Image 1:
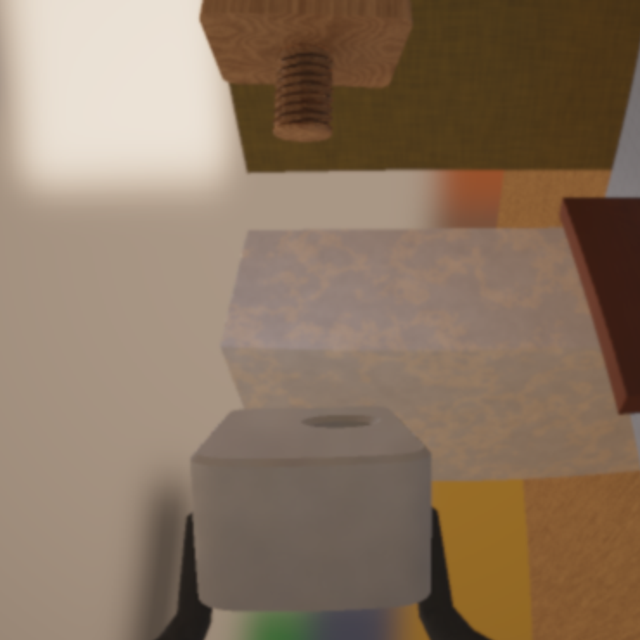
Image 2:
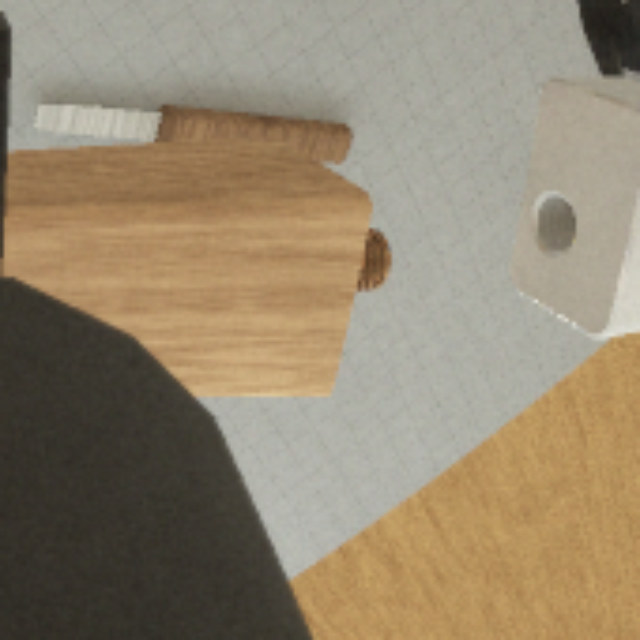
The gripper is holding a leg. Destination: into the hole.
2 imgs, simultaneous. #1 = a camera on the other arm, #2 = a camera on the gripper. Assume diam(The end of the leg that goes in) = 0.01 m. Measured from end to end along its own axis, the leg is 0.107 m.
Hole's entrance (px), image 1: (340, 420)
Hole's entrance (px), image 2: (553, 224)
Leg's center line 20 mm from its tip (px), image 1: (306, 23)
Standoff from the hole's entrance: 45.8 mm
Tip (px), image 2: (375, 259)
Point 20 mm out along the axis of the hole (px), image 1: (337, 293)
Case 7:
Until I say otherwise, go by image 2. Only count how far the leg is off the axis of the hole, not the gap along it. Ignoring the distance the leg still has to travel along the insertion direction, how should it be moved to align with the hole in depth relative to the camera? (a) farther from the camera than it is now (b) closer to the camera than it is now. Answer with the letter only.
a
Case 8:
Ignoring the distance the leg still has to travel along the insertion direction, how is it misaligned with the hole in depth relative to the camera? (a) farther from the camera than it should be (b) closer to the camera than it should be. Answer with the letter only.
b
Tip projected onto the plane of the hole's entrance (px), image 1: (308, 421)
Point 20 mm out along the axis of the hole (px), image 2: (474, 233)
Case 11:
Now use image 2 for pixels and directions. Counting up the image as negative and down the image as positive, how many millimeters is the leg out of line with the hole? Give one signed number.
+2.4 mm
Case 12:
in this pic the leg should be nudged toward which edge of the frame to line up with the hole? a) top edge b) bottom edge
a
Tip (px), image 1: (302, 135)
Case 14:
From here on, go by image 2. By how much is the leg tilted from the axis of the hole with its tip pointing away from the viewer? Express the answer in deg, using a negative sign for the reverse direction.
-1
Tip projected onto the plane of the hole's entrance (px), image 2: (570, 235)
